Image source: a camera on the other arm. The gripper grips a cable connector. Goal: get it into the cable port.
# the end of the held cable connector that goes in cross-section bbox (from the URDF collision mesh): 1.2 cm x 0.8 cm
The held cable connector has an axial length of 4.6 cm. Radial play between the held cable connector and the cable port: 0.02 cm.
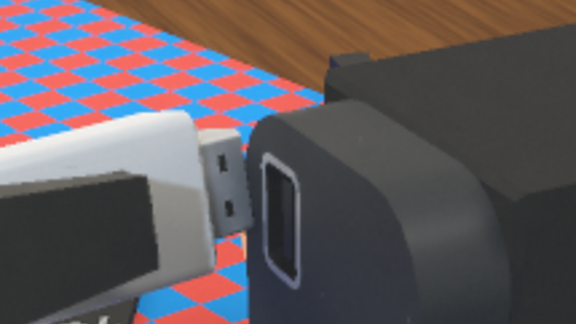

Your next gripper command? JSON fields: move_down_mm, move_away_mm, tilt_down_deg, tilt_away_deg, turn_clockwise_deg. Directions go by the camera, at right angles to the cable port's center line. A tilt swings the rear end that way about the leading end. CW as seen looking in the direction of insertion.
{"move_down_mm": 6.0, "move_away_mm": -11.2, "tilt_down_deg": -3, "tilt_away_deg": 13, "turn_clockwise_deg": 14}
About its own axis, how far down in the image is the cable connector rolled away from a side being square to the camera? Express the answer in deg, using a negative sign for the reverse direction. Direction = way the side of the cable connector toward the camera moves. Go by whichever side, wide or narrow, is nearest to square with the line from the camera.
+10
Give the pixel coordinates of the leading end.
(229, 178)
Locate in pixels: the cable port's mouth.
(281, 221)
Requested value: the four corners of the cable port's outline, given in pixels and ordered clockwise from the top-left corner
(265, 158), (295, 181), (297, 284), (267, 258)
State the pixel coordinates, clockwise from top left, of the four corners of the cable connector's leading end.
(203, 128), (241, 128), (256, 229), (218, 226)
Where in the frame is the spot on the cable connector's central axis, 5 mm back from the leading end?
(196, 188)
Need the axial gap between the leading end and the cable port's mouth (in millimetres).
1.1 mm
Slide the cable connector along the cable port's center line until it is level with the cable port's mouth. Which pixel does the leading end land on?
(237, 177)
